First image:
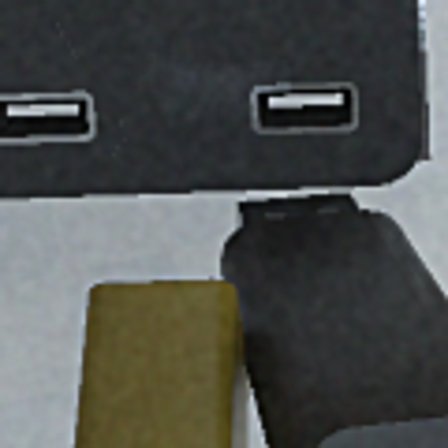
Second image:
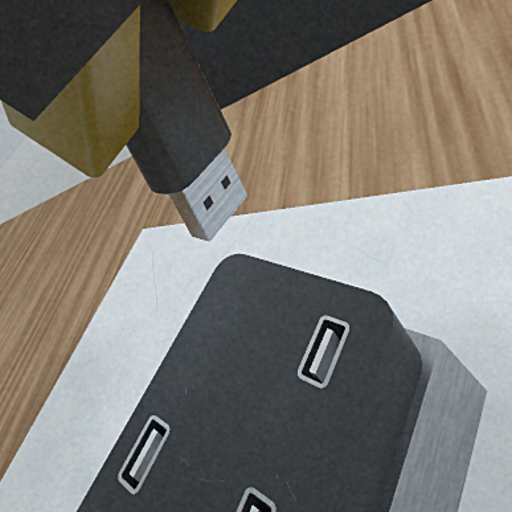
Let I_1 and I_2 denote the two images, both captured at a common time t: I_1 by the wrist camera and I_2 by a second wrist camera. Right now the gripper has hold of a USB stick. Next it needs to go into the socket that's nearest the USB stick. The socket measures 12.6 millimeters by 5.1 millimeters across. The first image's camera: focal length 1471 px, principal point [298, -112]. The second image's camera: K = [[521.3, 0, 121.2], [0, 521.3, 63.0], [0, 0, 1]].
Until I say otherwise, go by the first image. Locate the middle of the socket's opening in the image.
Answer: [304, 108]
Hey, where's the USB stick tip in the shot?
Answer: [294, 216]
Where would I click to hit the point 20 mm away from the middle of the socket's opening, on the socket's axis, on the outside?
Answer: [300, 152]
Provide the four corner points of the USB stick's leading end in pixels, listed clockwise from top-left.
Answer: [236, 200], [350, 190], [352, 232], [238, 243]
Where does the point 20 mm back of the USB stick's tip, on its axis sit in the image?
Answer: [327, 288]
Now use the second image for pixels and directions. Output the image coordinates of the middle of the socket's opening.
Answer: [323, 350]
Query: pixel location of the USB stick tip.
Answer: [220, 216]
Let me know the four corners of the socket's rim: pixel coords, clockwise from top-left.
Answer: [324, 318], [346, 326], [322, 384], [300, 374]
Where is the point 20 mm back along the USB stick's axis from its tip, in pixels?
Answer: [172, 122]
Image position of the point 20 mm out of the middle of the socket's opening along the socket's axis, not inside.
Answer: [279, 293]
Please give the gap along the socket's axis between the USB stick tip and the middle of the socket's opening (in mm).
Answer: 43.1 mm
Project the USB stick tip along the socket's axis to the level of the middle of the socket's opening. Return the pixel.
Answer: [323, 350]
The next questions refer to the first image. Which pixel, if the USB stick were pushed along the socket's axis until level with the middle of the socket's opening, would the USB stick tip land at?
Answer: [304, 108]
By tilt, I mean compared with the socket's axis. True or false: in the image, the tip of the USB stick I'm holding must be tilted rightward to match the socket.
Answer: True
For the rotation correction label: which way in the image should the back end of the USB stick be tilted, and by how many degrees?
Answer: Left, 10°
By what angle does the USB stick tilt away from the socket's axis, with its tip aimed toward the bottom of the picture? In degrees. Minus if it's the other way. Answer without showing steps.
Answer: 0
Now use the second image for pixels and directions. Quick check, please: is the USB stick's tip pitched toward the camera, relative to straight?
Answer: Yes
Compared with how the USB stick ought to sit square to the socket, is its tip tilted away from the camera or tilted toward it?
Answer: Toward it
